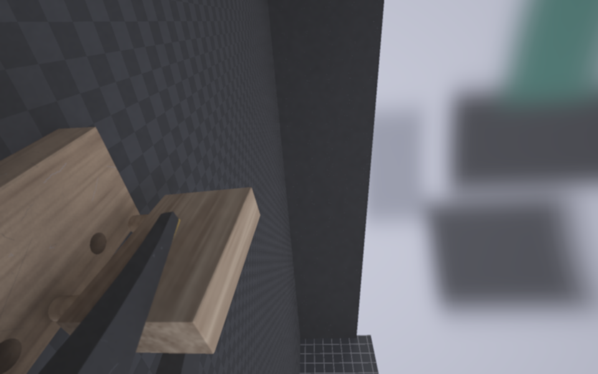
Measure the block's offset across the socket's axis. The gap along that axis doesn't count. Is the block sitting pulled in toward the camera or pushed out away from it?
Pushed out away from the camera, 16 mm.
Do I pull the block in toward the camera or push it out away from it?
Pull it in toward the camera, 16 mm.
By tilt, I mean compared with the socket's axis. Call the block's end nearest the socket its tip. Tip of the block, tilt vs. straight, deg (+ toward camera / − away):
-8°
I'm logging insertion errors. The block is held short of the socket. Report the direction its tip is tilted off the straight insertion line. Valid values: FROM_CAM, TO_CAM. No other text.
FROM_CAM
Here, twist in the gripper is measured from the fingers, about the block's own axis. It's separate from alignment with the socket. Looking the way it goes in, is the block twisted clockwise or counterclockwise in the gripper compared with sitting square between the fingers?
It's twisted clockwise in the gripper.
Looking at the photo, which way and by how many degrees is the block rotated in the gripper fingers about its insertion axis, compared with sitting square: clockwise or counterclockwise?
clockwise, 11°
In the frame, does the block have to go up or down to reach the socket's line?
It has to go down in the frame.
